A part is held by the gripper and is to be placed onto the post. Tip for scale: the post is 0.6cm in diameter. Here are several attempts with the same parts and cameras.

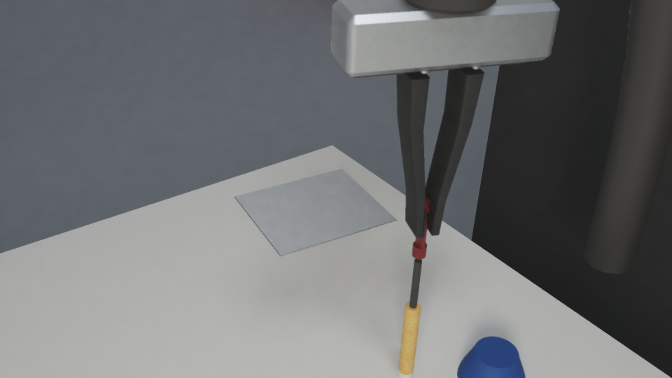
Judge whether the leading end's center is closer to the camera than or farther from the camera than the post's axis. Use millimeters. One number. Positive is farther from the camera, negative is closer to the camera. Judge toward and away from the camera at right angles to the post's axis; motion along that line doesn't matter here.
0.0
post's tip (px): [418, 260]

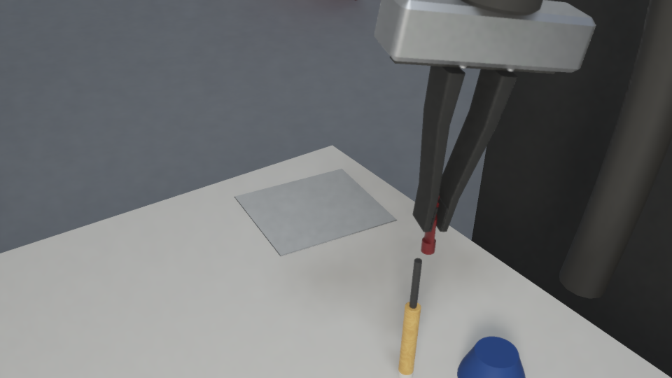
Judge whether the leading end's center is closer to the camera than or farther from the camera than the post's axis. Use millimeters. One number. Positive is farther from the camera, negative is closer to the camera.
9.7
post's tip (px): [418, 260]
